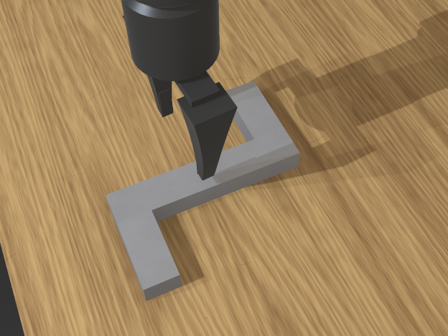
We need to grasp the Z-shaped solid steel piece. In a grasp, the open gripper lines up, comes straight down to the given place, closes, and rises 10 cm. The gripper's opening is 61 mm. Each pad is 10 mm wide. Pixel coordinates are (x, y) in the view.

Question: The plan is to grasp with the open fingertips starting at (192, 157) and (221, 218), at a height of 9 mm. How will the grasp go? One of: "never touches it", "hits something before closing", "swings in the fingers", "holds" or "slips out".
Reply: holds
